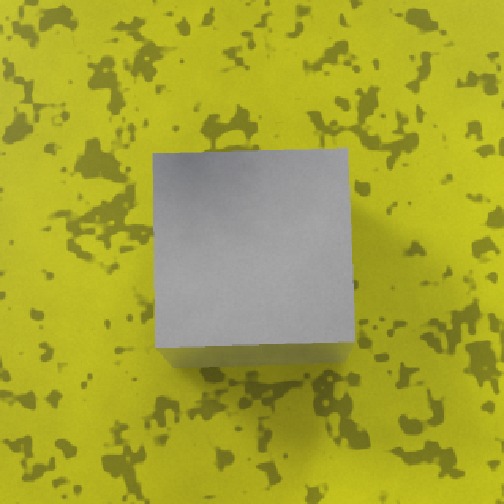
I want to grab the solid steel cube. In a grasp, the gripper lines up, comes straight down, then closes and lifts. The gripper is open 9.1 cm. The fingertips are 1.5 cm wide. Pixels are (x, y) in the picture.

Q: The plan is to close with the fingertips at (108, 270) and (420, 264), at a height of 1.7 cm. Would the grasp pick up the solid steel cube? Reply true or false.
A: true
